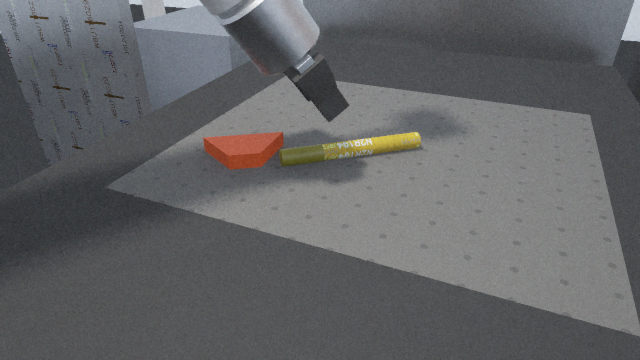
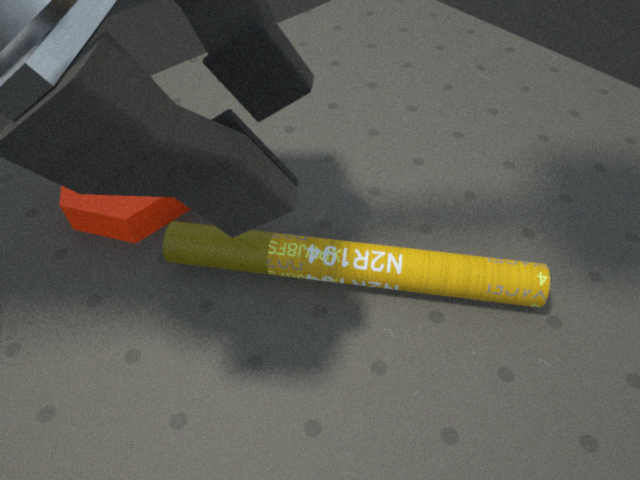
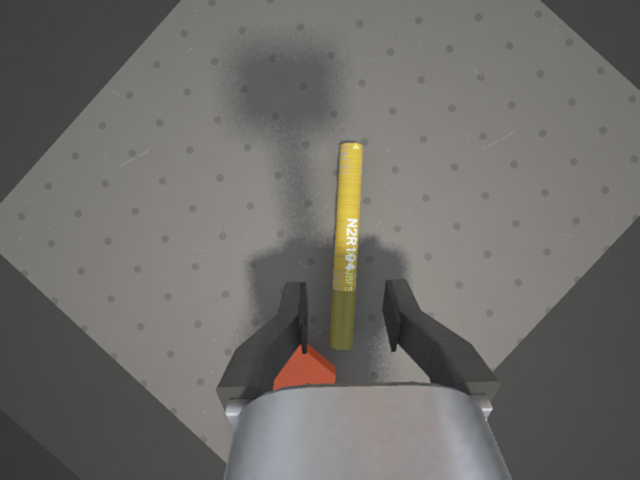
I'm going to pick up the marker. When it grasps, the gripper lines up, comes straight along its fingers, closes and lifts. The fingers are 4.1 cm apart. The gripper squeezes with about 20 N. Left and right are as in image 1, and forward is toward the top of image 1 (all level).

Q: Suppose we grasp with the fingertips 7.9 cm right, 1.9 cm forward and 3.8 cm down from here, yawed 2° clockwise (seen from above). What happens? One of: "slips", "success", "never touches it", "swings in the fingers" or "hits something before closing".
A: slips
